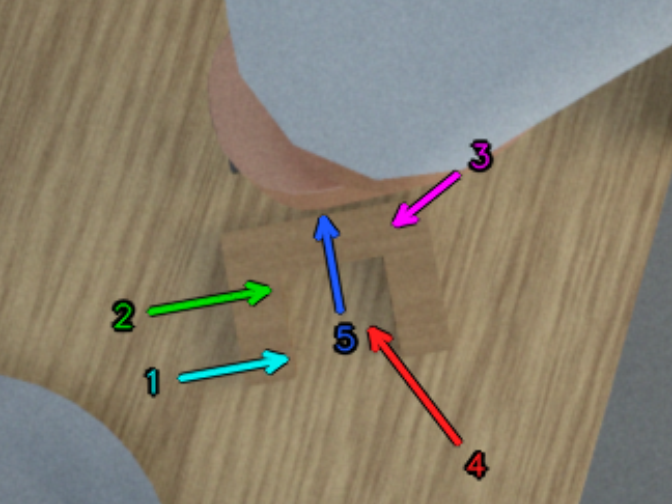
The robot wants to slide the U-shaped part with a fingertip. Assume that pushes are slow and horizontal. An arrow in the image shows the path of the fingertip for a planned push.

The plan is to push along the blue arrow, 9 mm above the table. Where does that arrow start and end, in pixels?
From [340, 310] to [323, 219]

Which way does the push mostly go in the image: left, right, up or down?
up

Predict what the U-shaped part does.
It slides along with almost no turn.
